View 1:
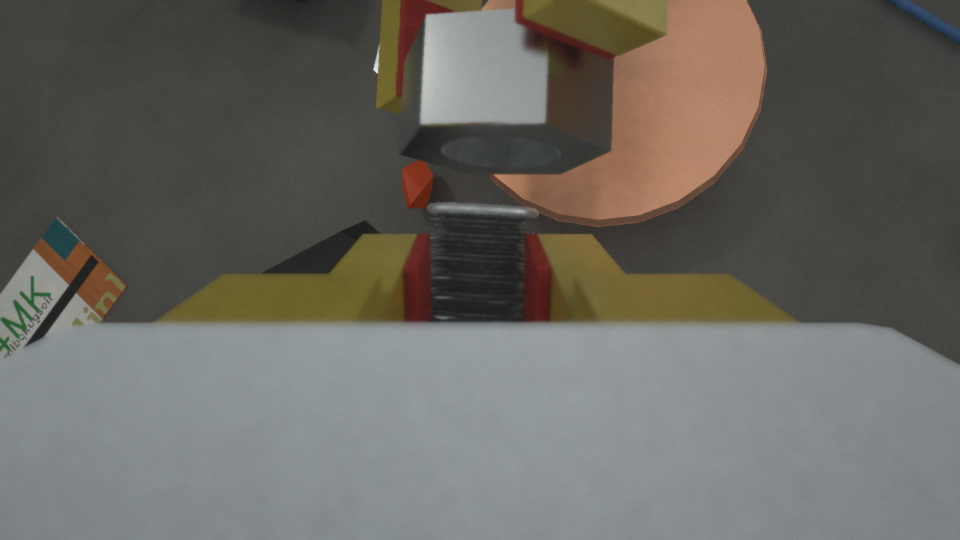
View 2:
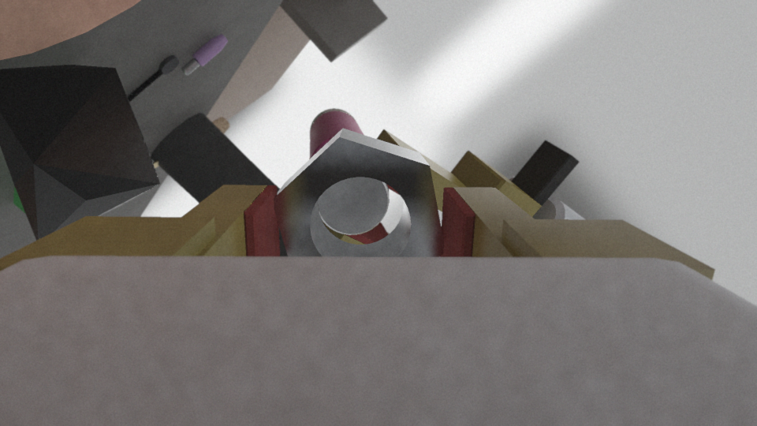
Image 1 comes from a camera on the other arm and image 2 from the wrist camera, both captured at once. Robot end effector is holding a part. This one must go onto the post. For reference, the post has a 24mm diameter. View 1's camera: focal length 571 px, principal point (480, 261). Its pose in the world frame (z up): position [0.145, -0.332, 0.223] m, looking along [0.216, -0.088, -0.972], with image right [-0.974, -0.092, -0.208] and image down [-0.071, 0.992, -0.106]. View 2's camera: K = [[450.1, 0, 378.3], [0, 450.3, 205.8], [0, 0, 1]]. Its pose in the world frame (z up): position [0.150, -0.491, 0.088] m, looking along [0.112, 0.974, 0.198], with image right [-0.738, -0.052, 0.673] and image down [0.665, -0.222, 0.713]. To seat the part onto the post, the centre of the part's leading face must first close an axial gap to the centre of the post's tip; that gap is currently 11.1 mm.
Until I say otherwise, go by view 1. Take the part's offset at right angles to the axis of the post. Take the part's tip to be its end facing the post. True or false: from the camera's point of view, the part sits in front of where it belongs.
False
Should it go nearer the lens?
Yes
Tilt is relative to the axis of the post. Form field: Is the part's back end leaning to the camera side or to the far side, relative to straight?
The back end leans 7° to the far side.
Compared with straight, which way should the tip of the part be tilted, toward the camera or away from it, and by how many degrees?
Away from the camera, 7°
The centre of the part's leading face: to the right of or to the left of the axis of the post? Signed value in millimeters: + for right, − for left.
3.0
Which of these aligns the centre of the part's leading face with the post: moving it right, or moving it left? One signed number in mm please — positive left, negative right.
3.0
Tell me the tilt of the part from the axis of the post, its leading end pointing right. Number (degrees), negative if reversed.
1
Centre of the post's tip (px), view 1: (483, 206)
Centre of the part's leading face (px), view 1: (500, 153)
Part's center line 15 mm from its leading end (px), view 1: (503, 82)
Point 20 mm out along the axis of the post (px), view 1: (488, 108)
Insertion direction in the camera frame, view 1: [-0.05, 1.00, 0.05]
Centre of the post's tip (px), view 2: (353, 201)
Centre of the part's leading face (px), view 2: (360, 204)
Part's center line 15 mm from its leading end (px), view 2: (360, 219)
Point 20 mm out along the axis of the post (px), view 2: (359, 224)
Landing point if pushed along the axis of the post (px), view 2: (357, 192)
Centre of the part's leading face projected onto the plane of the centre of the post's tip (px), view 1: (497, 207)
